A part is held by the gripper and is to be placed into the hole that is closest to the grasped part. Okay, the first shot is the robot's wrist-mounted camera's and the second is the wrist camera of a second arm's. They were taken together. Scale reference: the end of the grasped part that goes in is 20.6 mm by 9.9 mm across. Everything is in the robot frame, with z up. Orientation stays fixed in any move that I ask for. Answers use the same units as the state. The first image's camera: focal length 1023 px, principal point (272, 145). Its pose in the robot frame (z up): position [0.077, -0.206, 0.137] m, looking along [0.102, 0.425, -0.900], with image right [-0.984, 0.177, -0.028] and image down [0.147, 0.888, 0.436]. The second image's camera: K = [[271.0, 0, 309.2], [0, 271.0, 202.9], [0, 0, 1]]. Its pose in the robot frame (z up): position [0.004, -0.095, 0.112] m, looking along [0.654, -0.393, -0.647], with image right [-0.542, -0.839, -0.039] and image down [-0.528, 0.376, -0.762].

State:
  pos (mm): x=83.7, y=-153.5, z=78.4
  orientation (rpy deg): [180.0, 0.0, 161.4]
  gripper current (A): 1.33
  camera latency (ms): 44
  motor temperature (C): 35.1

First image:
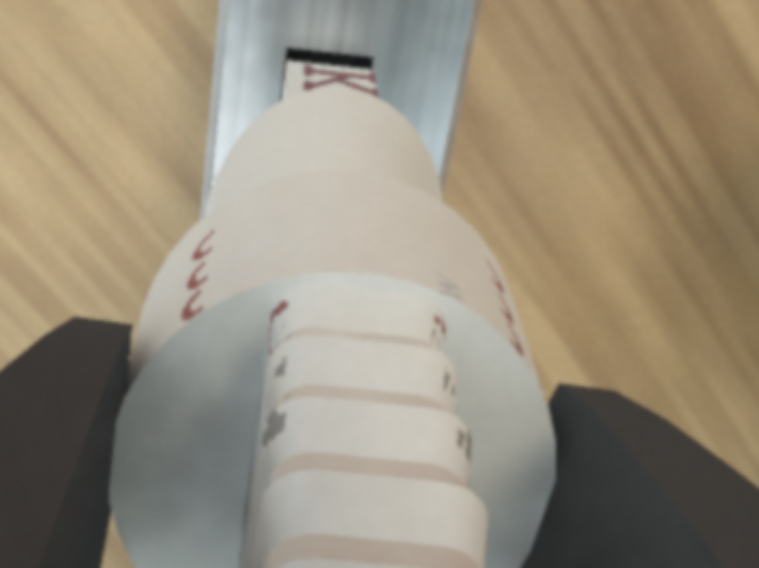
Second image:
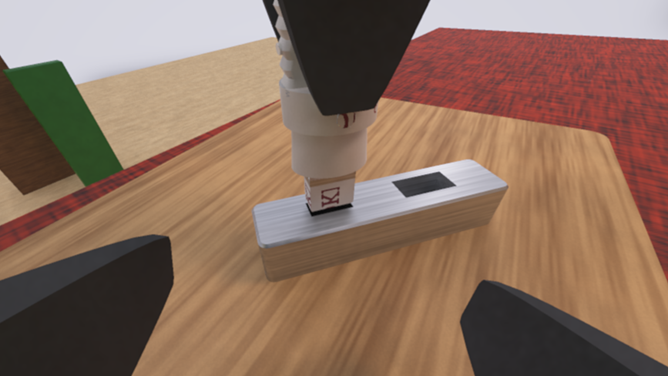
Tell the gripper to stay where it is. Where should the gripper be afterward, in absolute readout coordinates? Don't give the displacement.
x=83.7, y=-153.5, z=78.4
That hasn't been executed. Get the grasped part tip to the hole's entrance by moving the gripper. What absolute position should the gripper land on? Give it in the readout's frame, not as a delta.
x=83.6, y=-153.6, z=75.8
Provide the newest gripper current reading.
1.33 A
